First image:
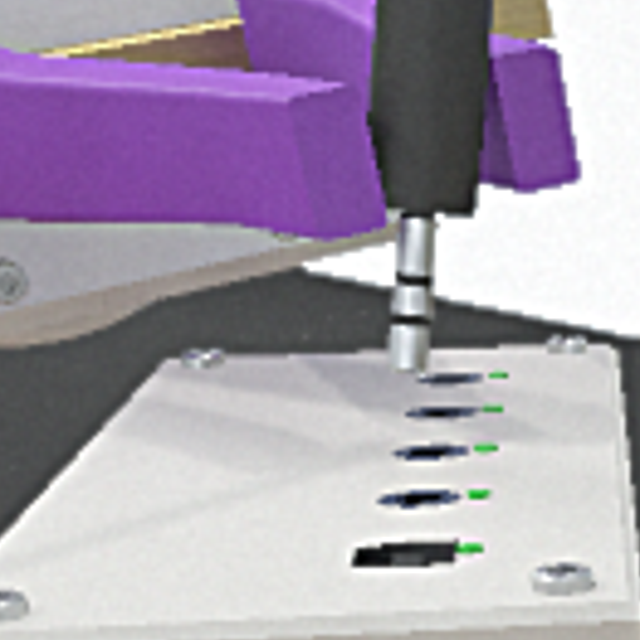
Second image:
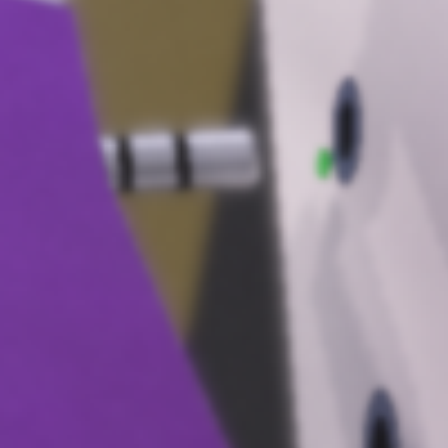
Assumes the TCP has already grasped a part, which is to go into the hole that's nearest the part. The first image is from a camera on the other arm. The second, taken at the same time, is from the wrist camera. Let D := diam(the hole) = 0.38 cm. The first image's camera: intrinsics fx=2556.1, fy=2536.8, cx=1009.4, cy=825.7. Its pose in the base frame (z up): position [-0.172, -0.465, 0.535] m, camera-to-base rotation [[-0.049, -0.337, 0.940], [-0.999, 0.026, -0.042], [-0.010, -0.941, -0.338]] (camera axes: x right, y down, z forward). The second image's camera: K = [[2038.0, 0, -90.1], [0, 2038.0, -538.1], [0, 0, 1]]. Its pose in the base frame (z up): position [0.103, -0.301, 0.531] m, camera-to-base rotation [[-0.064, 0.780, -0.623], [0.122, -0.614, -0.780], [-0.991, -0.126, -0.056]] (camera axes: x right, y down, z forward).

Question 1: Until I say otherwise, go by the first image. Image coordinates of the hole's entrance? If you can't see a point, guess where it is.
(431, 452)
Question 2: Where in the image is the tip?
(407, 372)
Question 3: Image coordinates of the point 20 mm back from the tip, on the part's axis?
(424, 142)
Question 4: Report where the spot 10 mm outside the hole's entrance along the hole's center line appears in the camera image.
(421, 339)
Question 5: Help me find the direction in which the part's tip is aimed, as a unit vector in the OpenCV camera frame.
[-0.13, 0.97, 0.23]
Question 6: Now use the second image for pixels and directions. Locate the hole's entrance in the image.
(346, 130)
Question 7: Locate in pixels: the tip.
(256, 157)
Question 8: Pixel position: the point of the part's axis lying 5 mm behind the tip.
(175, 162)
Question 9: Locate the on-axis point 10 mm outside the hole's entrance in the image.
(192, 113)
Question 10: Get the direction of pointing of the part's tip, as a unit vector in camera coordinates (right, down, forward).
[1.00, -0.05, 0.01]
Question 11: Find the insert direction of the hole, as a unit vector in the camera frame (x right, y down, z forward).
[0.99, 0.13, 0.06]
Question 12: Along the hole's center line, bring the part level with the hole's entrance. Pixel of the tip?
(360, 169)
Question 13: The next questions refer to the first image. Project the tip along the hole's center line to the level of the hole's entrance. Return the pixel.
(413, 445)
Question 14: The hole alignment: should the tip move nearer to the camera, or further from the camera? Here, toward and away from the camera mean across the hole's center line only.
nearer
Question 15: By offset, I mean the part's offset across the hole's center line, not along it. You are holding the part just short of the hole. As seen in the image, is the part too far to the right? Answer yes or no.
No
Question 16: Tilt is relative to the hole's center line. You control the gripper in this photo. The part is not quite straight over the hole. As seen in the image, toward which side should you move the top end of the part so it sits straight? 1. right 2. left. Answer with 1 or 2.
2
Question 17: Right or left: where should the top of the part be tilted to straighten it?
left
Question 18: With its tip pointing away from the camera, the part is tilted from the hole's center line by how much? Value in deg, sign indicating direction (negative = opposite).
-5
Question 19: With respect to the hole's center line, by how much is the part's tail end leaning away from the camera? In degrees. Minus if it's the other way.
5
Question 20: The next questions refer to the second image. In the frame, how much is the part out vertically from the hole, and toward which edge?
2 mm, toward the bottom edge
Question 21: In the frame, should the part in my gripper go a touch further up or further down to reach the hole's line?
up
